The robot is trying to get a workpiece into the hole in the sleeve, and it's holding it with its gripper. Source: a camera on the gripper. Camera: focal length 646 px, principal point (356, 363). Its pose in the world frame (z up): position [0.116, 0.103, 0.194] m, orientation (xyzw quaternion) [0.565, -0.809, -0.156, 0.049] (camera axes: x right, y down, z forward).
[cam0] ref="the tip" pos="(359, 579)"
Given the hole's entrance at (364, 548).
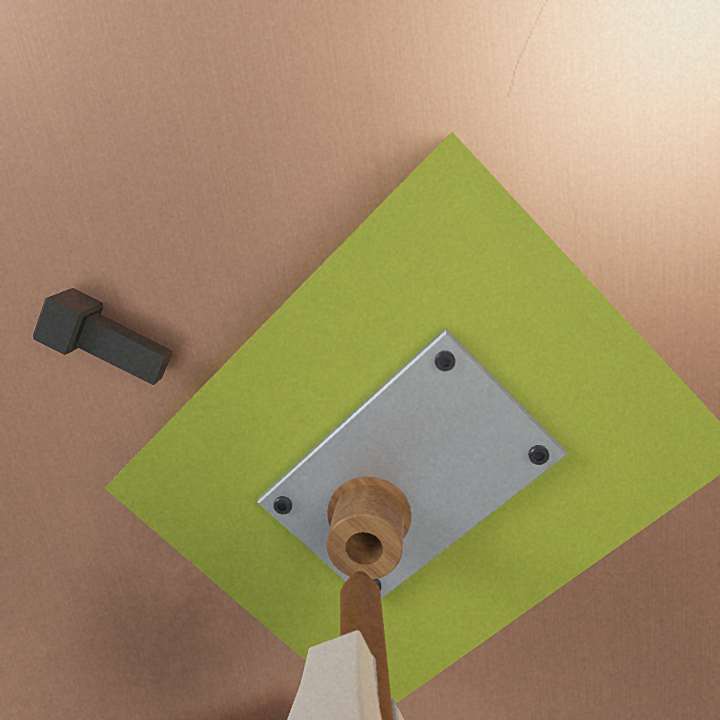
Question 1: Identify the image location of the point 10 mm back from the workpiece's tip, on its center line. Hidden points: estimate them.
(360, 606)
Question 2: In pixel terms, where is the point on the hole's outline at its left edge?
(345, 545)
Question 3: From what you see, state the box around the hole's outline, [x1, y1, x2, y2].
[345, 532, 382, 564]
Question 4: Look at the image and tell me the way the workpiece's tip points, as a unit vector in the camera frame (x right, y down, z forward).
[-0.03, -0.29, 0.96]
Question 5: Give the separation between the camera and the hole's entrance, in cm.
17.3 cm
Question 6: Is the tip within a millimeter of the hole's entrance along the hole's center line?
no
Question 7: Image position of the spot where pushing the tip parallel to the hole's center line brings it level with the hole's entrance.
(364, 548)
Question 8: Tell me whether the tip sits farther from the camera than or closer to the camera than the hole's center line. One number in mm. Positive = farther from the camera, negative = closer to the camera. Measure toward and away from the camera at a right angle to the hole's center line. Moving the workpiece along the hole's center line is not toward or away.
0.0
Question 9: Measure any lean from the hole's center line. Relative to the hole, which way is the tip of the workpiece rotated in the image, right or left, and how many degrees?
Left, 7 degrees
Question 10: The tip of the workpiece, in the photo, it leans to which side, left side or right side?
left
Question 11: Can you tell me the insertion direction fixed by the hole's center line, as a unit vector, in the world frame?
[0.00, 0.00, -1.00]
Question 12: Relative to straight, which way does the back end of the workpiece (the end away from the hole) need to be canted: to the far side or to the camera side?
Far side
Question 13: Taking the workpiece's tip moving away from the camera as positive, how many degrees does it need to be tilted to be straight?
-2°
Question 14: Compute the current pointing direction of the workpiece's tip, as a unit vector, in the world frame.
[0.03, 0.12, -0.99]
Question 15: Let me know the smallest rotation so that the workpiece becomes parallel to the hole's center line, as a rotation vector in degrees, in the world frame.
[-7, 2, 0]
